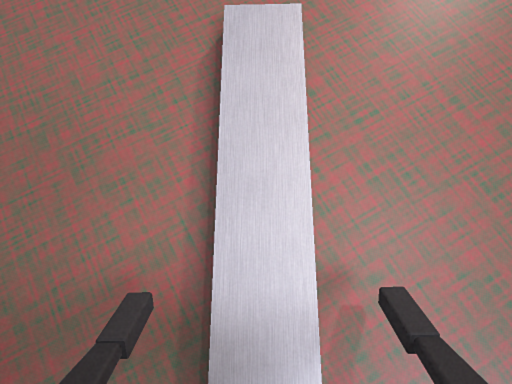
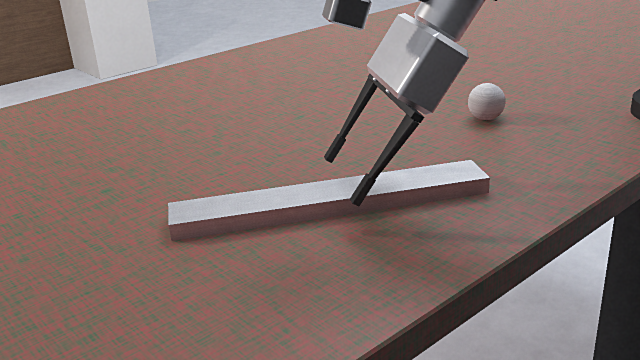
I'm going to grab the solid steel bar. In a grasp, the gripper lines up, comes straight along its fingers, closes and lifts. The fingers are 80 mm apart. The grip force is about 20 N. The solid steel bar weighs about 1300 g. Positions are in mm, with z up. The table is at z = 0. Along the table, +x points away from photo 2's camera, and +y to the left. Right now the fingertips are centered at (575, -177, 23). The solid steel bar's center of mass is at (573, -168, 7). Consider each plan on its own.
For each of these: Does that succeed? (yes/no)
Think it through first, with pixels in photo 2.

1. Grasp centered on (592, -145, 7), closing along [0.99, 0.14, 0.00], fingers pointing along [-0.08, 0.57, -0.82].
Open fingertips: (299, 171) and (309, 210)
Their height above the table: 7 mm
Way in: a finger hits the solid steel bar at (320, 202).
Answer: no

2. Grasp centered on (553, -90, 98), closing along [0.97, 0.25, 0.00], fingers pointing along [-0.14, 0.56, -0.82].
Open fingertips: (219, 96) and (232, 128)
Their height above the table: 98 mm
Way in: clear.
Between the pads: nothing. They close 100 mm short of it.
Answer: no

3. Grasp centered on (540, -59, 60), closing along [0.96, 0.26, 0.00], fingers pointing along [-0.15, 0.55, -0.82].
Open fingertips: (186, 145) and (195, 184)
Their height above the table: 60 mm
Way in: clear.
Between the pads: nothing. They close 77 mm to the side of it.
Answer: no

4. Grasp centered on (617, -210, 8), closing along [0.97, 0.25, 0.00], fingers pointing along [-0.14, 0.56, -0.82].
Open fingertips: (362, 156) and (390, 191)
Their height above the table: 8 mm
Way in: a finger hits the solid steel bar at (403, 186).
Answer: no
